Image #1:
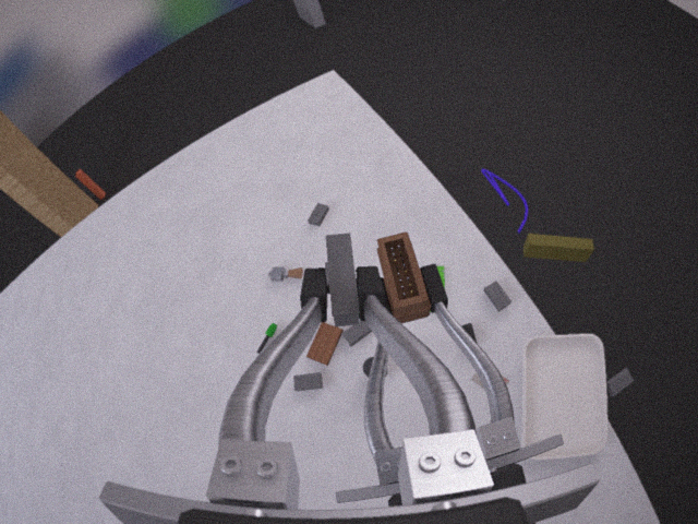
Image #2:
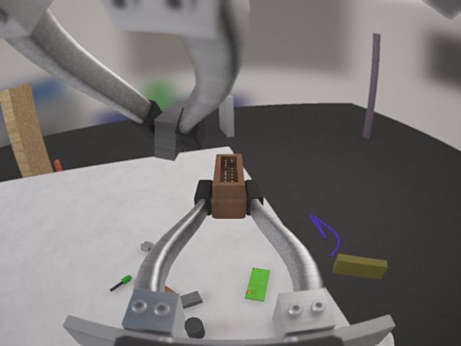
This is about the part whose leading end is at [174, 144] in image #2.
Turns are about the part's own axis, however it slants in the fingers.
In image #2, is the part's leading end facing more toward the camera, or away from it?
Away
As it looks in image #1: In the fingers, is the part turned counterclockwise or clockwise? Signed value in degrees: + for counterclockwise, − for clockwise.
3
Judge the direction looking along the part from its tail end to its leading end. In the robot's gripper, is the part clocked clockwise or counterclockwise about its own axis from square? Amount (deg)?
Counterclockwise, 3°
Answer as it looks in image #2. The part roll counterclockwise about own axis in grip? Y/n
Yes
